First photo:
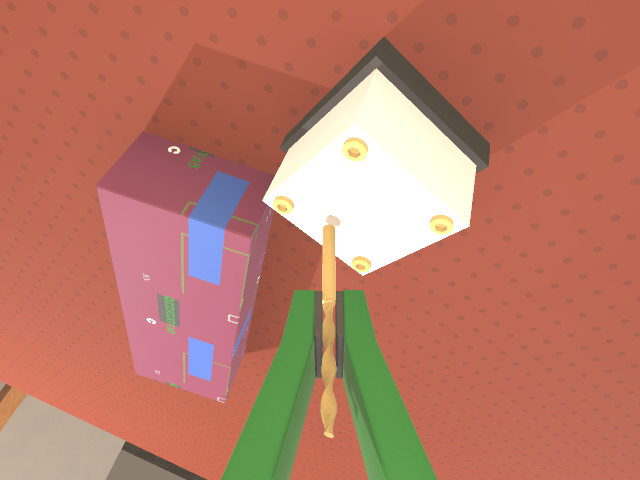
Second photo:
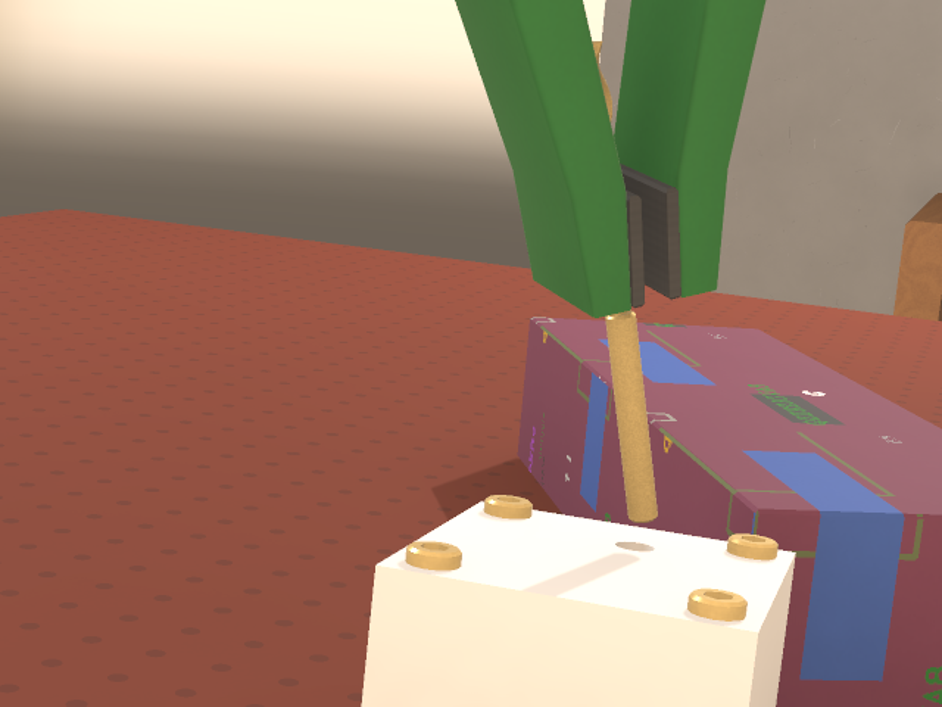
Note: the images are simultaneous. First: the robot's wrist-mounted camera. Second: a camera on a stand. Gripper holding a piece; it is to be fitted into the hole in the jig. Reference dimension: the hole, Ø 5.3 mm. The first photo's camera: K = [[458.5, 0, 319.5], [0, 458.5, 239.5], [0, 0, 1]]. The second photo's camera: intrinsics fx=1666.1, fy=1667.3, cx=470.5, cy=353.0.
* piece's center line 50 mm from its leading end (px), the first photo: (328, 378)
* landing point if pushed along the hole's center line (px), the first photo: (332, 218)
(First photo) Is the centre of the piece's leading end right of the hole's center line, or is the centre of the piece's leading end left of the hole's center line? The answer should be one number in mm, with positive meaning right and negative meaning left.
-0.4
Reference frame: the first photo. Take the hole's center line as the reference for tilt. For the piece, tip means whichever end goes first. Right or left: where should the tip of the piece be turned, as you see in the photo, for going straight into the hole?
right
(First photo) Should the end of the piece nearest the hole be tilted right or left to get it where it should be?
right
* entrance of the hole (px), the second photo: (634, 546)
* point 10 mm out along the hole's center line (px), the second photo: (643, 473)
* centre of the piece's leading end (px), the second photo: (643, 518)
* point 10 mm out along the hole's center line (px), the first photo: (324, 244)
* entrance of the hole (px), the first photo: (332, 220)
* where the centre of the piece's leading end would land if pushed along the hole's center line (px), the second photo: (639, 548)
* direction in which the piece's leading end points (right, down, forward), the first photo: [0.01, -0.75, 0.66]
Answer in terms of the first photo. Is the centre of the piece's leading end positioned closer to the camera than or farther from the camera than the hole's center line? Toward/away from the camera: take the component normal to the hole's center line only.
closer
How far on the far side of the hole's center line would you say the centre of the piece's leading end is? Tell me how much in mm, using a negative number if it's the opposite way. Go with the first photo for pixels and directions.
-1.1
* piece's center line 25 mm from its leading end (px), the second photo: (623, 339)
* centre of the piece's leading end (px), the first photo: (329, 227)
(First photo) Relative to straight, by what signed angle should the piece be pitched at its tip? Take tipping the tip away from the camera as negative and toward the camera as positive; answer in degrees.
+6°
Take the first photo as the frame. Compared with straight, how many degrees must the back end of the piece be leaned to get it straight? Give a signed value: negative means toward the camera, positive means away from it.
+6°
